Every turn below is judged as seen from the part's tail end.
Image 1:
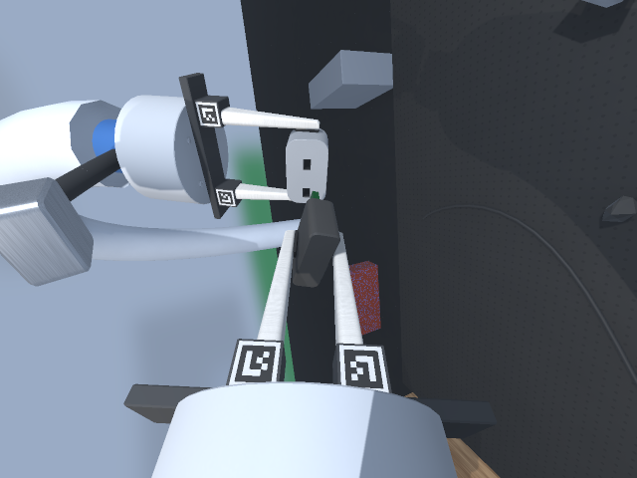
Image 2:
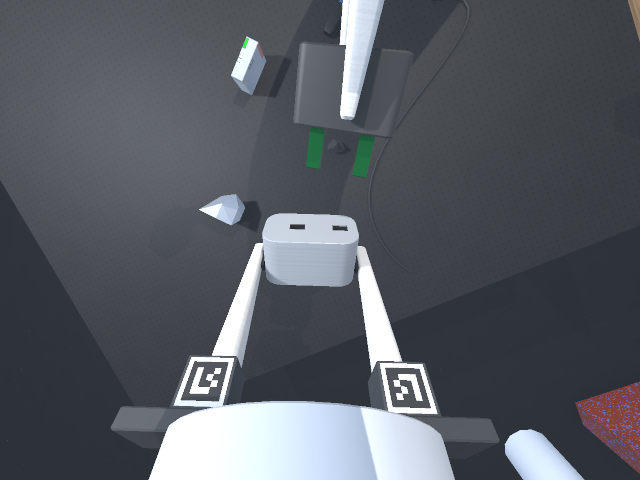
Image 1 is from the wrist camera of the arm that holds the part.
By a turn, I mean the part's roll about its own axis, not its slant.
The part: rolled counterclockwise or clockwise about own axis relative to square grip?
Clockwise
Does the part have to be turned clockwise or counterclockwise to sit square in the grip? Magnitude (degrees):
15° counterclockwise
